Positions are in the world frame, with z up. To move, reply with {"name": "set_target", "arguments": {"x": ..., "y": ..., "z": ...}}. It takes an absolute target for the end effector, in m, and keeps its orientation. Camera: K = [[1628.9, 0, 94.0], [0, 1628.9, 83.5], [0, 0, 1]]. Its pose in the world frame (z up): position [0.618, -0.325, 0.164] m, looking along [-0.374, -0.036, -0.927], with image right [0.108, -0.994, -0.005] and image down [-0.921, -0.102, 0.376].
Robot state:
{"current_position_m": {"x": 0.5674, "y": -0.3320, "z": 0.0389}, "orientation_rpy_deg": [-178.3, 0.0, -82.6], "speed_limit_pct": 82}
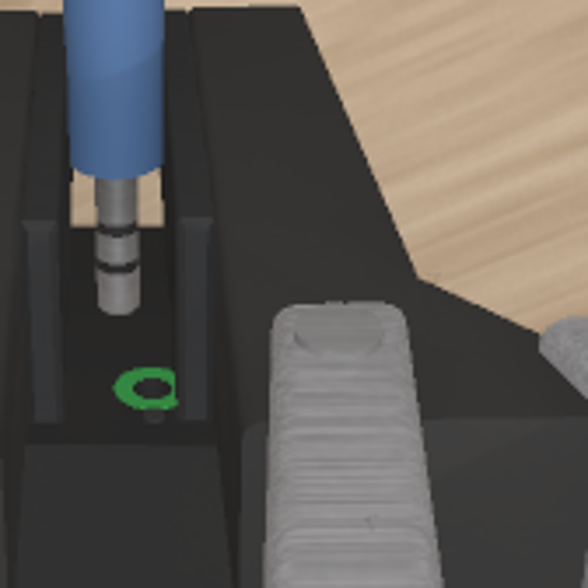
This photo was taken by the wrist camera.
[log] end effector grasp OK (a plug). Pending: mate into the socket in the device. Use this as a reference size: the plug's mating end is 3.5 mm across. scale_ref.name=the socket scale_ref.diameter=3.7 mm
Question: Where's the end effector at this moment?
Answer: {"x": 0.5674, "y": -0.3320, "z": 0.0389}

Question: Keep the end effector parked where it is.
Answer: {"name": "set_target", "arguments": {"x": 0.5674, "y": -0.3320, "z": 0.0389}}

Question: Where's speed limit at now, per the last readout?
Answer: 82%

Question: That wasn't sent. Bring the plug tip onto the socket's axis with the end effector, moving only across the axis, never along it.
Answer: {"name": "set_target", "arguments": {"x": 0.5678, "y": -0.3353, "z": 0.0285}}
